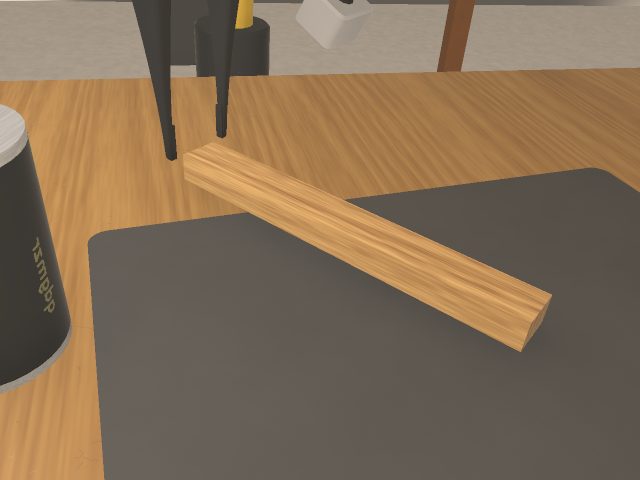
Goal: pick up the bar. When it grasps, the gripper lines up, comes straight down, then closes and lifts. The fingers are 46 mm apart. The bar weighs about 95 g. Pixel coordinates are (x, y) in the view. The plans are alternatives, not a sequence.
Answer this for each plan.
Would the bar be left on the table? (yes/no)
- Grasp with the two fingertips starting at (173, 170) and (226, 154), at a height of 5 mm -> yes
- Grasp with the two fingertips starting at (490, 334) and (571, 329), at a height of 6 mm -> yes
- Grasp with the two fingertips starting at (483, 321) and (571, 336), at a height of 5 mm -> yes
